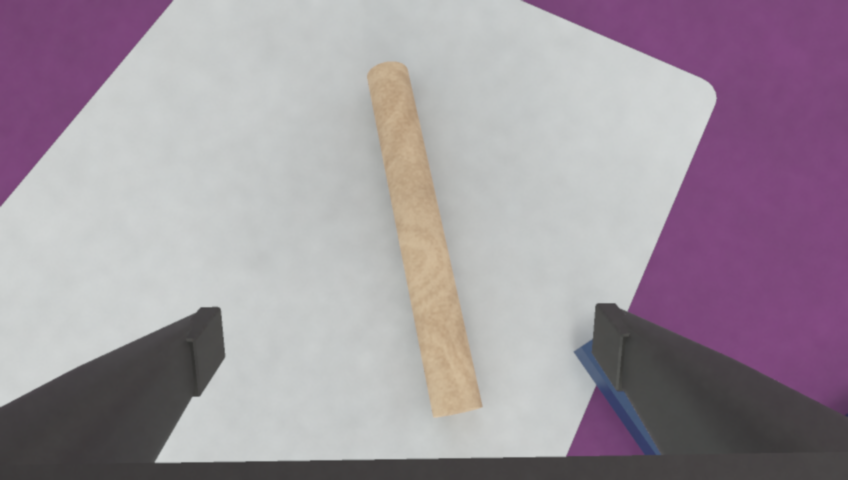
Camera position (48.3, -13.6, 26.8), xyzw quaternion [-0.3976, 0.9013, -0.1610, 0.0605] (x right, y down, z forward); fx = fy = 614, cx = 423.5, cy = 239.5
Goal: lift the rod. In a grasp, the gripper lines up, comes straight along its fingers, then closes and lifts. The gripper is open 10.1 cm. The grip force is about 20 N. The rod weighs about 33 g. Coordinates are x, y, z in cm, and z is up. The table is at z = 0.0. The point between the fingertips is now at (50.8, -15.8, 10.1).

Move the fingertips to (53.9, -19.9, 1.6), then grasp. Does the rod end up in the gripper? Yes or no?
Yes

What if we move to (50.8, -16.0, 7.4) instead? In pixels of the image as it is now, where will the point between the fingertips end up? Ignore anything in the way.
(413, 344)
